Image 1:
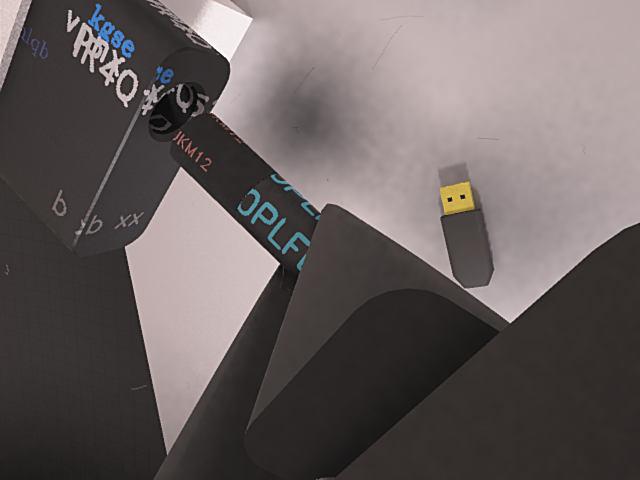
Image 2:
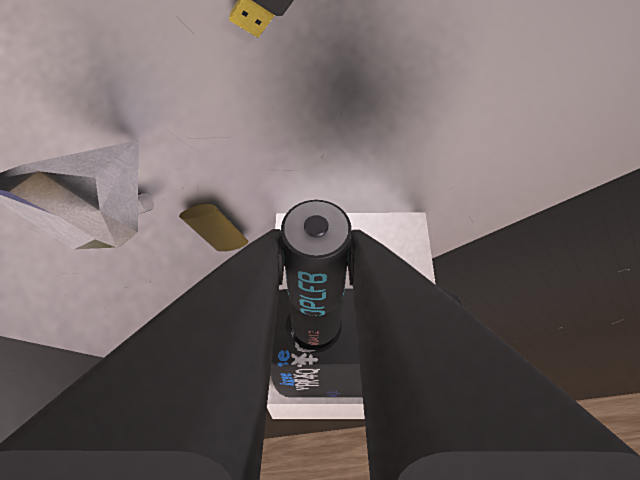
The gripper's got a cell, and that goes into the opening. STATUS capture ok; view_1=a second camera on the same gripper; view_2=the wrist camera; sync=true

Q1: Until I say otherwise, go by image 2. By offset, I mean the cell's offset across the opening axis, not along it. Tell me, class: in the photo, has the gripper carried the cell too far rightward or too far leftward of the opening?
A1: It has carried it too far rightward.
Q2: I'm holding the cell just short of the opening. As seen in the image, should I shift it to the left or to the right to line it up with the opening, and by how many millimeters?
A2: To the left, 0.9 mm
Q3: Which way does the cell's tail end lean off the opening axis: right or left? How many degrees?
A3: right, 1°
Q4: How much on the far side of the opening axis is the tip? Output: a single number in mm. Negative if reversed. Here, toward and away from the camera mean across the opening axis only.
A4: -2.6
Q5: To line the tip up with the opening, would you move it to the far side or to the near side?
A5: far side
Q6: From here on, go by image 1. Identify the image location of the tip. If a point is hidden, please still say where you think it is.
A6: [194, 136]
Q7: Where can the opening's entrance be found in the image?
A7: [178, 113]
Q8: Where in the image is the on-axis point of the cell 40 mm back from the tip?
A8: [287, 225]
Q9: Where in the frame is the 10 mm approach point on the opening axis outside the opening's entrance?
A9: [200, 132]
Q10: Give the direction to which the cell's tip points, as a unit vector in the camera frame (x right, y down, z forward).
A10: [-0.71, -0.68, 0.18]
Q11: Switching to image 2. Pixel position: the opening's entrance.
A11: [313, 325]
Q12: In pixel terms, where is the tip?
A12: [315, 321]
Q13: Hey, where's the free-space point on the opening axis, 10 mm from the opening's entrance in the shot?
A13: [312, 315]
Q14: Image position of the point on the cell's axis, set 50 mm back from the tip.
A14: [316, 256]
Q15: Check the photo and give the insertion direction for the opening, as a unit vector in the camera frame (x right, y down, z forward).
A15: [0.02, 0.52, 0.85]
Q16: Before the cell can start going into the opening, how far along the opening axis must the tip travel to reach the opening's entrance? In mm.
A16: 10.4 mm
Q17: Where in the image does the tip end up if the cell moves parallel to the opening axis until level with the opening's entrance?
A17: [316, 331]
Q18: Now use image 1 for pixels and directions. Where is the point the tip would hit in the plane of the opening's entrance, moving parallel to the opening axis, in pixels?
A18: [170, 115]
